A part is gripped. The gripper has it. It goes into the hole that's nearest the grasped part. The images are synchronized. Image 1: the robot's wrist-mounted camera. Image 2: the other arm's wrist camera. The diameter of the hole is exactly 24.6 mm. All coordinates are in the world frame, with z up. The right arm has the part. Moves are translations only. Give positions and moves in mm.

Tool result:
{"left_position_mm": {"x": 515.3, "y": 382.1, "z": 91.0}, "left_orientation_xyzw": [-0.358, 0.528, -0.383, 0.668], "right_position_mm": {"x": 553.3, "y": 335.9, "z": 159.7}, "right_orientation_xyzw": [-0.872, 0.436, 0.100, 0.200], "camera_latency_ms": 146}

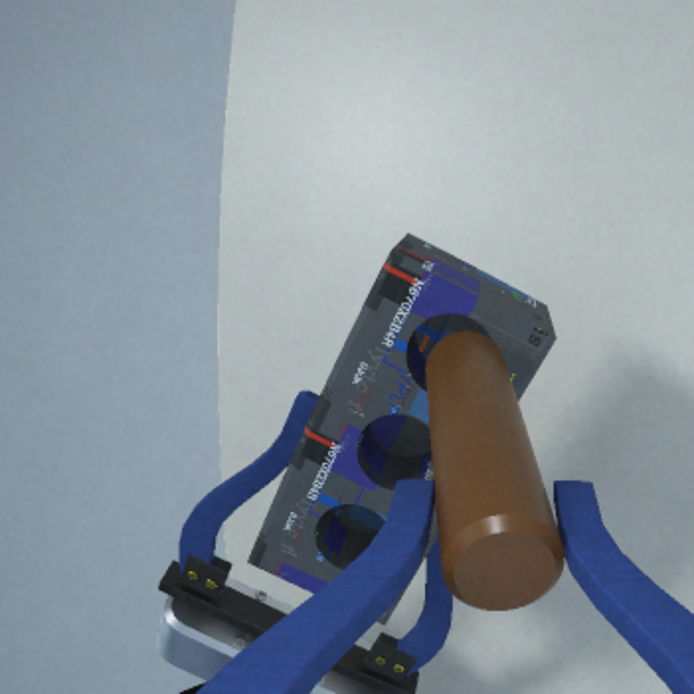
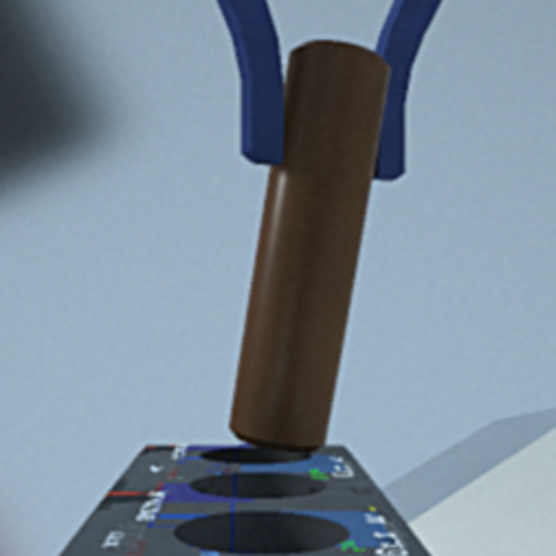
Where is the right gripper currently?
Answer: {"x": 553.3, "y": 335.9, "z": 159.7}
